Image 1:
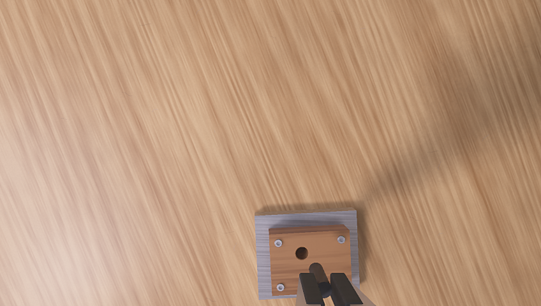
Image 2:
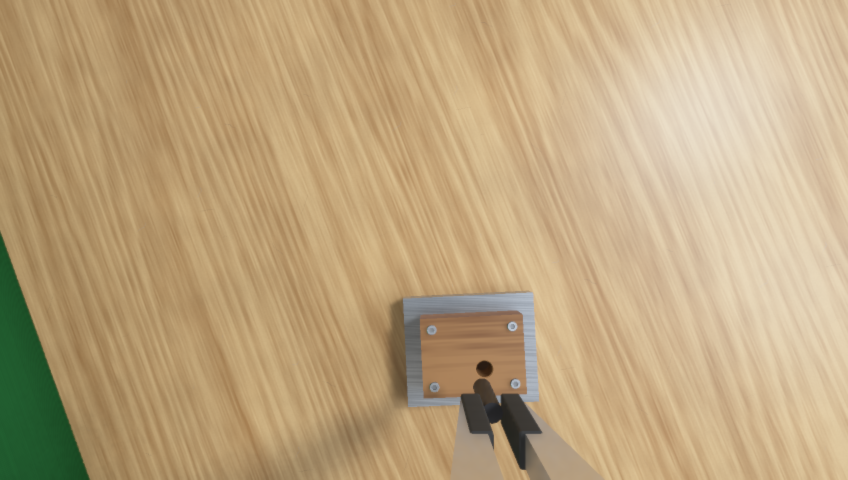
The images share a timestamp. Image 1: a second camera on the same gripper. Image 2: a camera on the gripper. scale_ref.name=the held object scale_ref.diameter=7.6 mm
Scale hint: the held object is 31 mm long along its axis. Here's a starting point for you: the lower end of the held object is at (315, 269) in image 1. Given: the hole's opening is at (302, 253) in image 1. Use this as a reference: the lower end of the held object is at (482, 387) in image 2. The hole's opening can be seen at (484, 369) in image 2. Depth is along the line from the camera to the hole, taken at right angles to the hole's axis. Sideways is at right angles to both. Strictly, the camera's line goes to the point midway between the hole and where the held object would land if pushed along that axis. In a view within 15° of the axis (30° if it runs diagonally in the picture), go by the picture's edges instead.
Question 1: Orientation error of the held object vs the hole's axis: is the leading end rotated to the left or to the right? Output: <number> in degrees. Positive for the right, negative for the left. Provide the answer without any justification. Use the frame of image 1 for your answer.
1
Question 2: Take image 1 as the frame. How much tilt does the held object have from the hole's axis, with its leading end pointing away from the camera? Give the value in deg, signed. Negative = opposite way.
2
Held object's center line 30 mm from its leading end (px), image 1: (323, 289)
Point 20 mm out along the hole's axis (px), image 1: (305, 263)
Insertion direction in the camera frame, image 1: [-0.02, -0.03, 1.00]
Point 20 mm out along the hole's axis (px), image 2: (488, 379)
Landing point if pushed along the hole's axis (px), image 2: (475, 369)
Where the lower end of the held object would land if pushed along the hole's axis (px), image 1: (308, 252)
